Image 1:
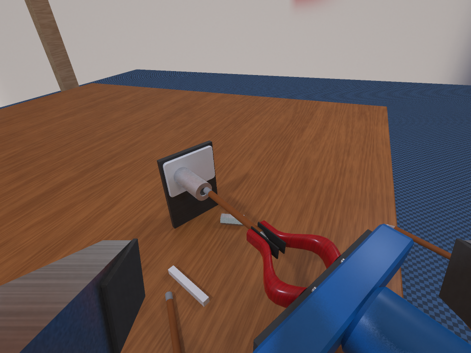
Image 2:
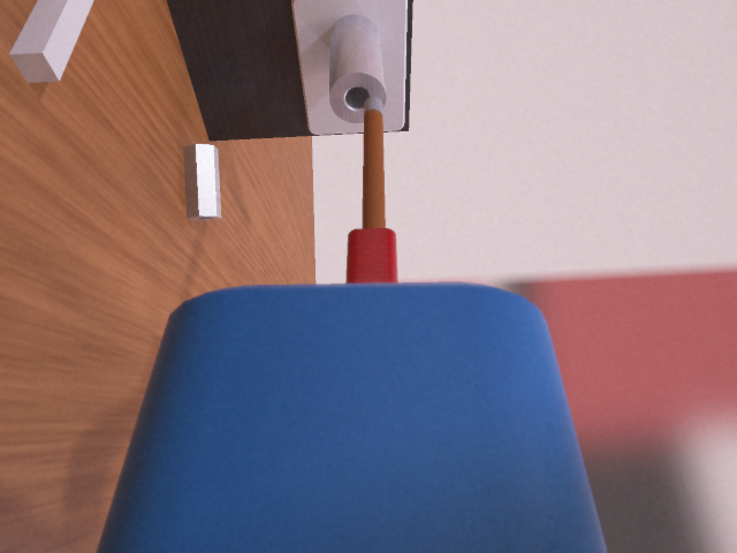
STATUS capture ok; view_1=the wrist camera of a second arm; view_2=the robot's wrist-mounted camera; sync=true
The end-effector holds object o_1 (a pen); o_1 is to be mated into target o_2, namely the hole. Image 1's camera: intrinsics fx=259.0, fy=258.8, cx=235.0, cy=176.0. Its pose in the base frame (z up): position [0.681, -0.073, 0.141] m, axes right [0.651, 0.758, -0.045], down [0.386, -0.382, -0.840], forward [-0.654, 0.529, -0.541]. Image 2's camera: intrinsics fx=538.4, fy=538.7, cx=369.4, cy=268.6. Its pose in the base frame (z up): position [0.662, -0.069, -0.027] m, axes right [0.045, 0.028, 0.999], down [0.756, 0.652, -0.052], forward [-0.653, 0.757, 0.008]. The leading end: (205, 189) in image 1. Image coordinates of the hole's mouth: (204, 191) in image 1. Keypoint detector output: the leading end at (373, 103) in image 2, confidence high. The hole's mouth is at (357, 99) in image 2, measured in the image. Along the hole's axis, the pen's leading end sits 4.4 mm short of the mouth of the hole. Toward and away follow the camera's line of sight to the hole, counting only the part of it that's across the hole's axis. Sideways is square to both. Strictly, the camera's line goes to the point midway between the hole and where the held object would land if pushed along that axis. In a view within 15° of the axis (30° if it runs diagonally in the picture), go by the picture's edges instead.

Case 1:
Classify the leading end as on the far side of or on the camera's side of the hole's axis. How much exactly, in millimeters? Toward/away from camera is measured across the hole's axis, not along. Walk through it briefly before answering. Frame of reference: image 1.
Image 1: leading end at (205, 189), hole at (204, 191)
Image 2: leading end at (373, 103), hole at (357, 99)
Let g be the gap along the axis, d the offset away from image 1's camera, and s the offset downward in image 1
s ≈ -3.1 mm
In image 1 it looks -0.3 mm out along the axis: 0.71 g + 0.7 d + 0.01 s = -0.3
In image 2 it looks 5.8 mm across the axis (right is positive): -0.81 d - 0.58 s = 5.8
Solving: g = 4.5 mm, d = -4.9 mm
So: Camera's side, 4.9 mm

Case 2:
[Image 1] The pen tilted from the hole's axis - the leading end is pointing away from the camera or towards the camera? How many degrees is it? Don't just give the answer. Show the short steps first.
If it were straight, the pen would be seen about 45° from end-on
It's seen about 47° from end-on
Its rear end leans 47 - 45 = 2° away from the camera, so its leading end points towards the camera
So: Towards, 2 deg

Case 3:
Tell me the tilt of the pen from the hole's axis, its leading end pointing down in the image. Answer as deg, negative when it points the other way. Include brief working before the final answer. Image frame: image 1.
Leading end at (205, 189)
50 mm back along its center line: (235, 213)
If it were straight, that would be at (235, 211)
The difference has a component of 1.9 px down in the image
At about 1.05 px/mm, that's 1.9 / 1.05 = 1.8 mm
Its rear end leans asin(1.8 / 50) = 2° that way, so its leading end points up in the image
So: -2
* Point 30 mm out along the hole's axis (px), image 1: (220, 204)
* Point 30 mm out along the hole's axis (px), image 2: (360, 146)
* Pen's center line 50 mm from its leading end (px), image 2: (373, 190)
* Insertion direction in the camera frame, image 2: [-0.05, -0.76, 0.65]
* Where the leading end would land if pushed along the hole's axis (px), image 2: (372, 97)
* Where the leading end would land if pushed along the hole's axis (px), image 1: (203, 187)
